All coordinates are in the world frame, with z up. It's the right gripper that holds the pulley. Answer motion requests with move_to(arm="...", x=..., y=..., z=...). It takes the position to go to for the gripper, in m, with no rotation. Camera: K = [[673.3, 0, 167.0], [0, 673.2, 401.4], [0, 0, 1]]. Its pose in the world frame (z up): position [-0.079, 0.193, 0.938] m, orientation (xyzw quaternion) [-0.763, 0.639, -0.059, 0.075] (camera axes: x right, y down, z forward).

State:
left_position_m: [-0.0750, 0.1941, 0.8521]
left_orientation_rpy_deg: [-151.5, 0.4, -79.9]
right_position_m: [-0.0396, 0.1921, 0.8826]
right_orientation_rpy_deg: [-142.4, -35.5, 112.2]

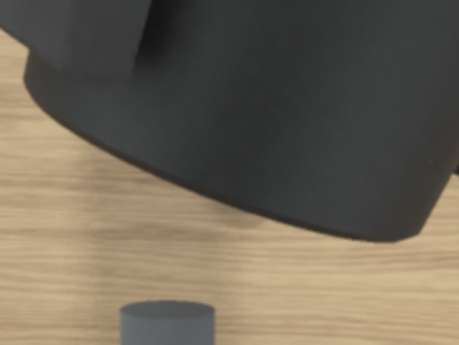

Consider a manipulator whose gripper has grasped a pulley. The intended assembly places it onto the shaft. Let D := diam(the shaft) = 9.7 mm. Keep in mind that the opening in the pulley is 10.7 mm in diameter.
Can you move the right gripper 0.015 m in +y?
move_to(arm="right", x=-0.0396, y=0.2071, z=0.8826)
